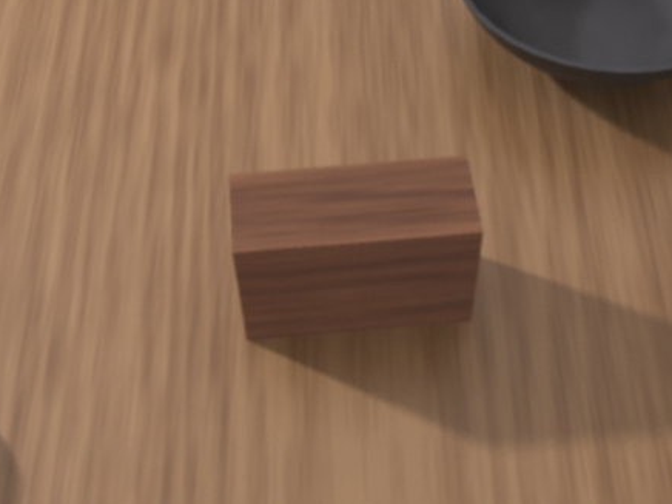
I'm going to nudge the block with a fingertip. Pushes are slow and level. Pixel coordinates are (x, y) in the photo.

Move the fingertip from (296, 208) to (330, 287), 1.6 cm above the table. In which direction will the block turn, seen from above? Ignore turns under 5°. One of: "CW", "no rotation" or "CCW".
CCW
